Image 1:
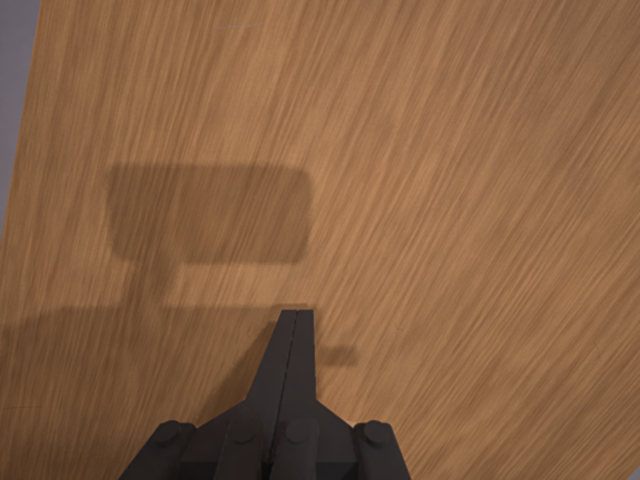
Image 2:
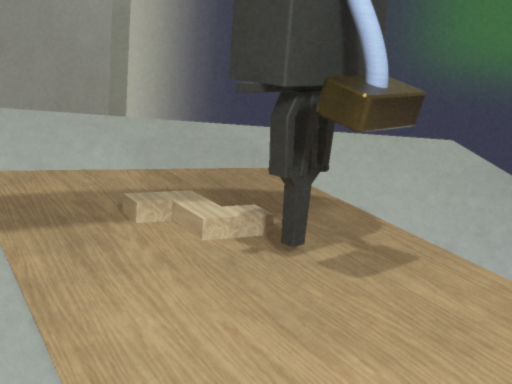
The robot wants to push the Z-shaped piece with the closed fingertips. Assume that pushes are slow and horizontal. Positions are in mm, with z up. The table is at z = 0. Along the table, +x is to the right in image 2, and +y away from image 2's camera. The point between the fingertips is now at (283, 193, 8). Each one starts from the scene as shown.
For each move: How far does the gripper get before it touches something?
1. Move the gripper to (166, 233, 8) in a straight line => About 52 mm
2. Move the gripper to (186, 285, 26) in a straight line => About 42 mm
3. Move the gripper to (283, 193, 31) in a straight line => All the way
